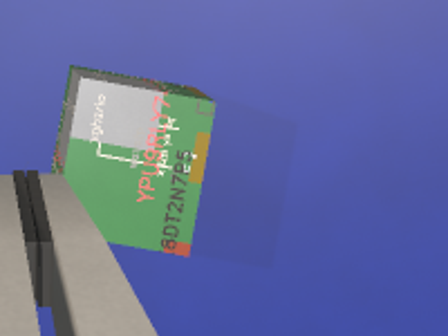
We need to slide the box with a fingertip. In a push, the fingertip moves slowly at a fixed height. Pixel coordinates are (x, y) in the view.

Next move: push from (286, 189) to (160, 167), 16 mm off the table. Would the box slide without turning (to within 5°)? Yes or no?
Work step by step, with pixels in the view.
In the view, it goes mostly left.
The center of mass is at (126, 156).
The push's line passes through the center of mass.
Pushing left, through the center of mass, slides it with almost no turn.
Answer: Yes
